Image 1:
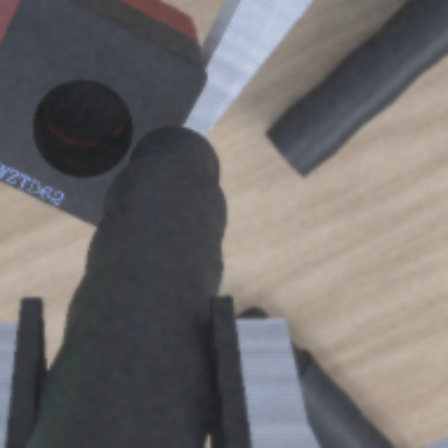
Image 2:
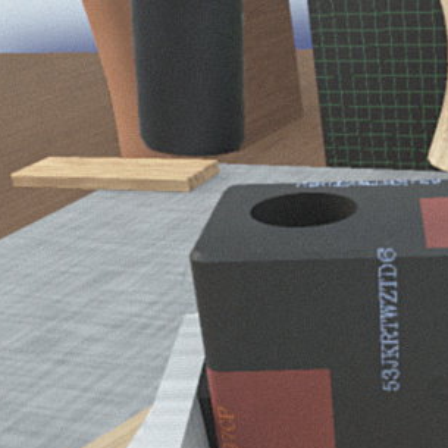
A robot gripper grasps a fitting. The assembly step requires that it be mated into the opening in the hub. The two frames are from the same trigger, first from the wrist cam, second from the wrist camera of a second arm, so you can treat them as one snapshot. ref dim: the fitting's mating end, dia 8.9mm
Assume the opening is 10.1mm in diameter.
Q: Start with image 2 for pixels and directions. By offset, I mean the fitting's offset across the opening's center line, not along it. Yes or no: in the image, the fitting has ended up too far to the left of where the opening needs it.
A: Yes

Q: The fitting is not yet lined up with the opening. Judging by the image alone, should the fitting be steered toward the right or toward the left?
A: Toward the right

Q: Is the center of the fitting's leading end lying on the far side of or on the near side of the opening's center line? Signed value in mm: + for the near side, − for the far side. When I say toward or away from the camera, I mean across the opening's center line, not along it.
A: 0.9

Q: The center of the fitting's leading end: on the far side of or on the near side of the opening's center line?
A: near side

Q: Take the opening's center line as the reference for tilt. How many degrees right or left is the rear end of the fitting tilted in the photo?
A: 5° right.

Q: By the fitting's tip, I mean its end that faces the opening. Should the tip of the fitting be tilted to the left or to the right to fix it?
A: The tip should be tilted to the right.

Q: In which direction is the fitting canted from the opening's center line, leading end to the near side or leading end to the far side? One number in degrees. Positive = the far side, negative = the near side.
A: -2

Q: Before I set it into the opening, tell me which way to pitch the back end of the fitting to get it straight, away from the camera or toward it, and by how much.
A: Toward the camera by 2°
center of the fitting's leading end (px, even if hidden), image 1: (174, 168)
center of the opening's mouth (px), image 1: (82, 129)
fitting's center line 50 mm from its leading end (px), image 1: (124, 414)
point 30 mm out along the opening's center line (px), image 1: (73, 234)
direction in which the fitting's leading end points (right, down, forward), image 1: [0.09, -0.45, 0.89]
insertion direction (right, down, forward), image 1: [-0.01, -0.45, 0.89]
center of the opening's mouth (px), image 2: (304, 208)
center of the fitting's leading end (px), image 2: (193, 145)
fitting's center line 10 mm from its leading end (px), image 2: (188, 22)
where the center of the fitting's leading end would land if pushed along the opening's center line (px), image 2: (204, 220)
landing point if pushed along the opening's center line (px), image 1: (172, 147)
